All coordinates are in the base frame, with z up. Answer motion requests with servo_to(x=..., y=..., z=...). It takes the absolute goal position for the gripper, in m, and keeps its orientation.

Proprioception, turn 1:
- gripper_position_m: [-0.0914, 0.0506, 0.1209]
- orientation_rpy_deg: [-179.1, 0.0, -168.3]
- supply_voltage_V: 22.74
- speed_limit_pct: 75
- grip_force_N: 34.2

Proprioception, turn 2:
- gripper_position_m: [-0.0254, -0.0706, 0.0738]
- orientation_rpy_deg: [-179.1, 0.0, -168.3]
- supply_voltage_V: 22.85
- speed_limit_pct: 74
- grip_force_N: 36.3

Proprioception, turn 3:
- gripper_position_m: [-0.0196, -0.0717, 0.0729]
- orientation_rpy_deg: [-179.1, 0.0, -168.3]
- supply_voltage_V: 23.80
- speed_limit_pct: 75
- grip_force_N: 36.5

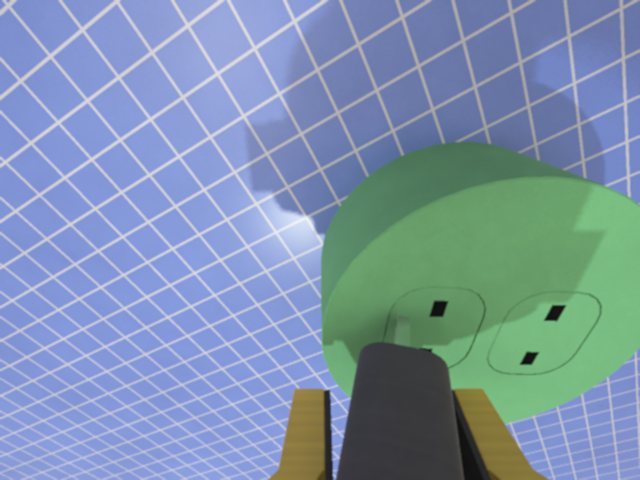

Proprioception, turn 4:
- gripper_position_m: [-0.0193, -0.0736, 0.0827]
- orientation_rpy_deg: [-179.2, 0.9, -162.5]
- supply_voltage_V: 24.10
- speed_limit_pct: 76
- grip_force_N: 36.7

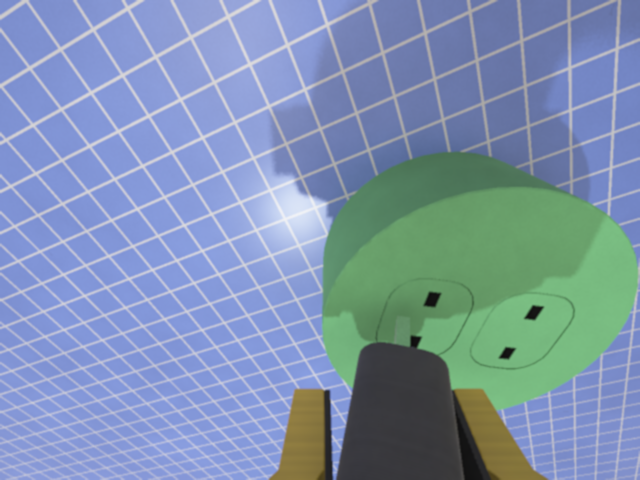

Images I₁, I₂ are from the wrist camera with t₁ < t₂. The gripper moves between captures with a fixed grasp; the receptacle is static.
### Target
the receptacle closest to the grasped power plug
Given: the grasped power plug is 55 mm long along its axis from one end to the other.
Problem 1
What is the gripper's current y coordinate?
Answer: -0.0736 m

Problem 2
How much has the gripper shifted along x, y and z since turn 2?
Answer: [0.0061, -0.0030, 0.0089]

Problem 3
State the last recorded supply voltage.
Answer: 24.10 V

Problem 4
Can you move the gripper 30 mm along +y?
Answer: servo_to(x=-0.0193, y=-0.0436, z=0.0827)
